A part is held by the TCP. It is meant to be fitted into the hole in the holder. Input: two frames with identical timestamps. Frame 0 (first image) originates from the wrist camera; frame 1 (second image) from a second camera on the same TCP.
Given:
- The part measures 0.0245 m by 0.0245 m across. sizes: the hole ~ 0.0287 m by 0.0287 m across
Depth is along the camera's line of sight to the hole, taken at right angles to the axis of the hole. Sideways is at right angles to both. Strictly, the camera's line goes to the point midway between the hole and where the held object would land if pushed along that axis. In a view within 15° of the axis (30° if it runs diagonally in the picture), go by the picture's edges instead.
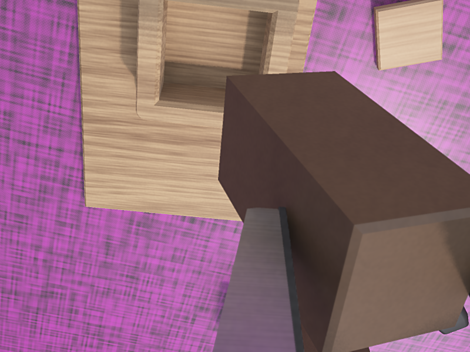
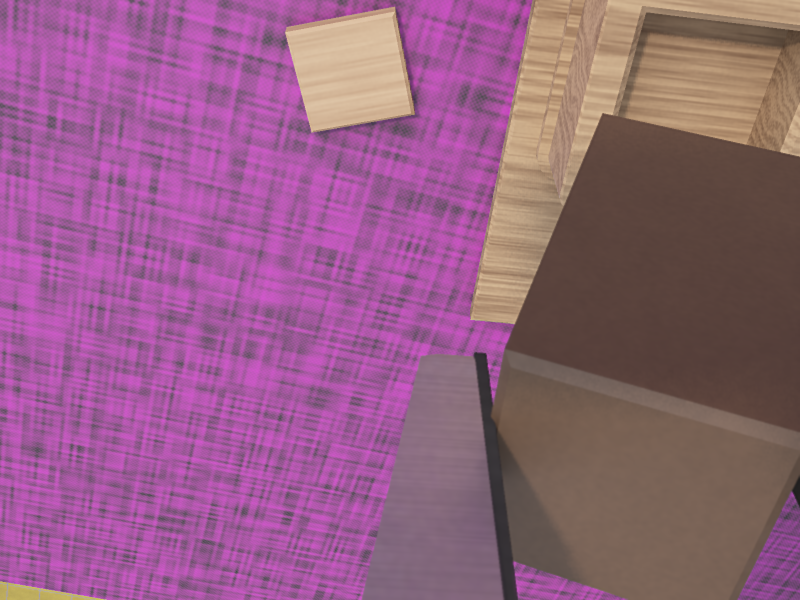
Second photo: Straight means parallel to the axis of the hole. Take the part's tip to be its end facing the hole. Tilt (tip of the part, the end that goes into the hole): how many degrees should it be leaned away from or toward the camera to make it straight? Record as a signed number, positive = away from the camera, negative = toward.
-12°

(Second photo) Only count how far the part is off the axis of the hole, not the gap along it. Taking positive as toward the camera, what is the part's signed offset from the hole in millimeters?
+9.3 mm

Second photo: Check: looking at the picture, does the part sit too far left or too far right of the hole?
Too far left

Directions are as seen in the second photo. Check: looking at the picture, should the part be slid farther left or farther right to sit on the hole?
Farther right

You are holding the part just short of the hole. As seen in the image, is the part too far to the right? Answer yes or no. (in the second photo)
No

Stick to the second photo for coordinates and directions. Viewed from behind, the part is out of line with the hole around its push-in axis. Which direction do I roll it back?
Clockwise

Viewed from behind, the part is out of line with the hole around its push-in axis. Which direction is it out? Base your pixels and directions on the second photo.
Counterclockwise

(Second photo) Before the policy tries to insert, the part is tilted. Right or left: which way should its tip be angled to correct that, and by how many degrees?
Left, 15 degrees
